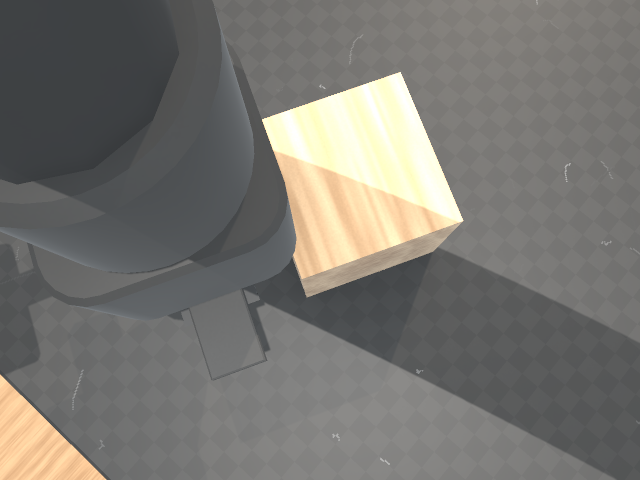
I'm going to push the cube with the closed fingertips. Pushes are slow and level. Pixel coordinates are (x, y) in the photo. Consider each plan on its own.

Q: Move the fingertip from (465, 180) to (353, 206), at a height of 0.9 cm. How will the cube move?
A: It slides along with almost no turn.

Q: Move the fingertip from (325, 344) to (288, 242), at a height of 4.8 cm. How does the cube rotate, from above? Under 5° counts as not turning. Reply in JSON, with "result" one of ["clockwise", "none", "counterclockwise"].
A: {"result": "clockwise"}

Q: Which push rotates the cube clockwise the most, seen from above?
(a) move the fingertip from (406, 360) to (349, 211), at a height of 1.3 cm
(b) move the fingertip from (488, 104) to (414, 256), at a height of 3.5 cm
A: (b)

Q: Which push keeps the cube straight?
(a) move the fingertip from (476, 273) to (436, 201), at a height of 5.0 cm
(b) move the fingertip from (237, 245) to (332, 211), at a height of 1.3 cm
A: (b)
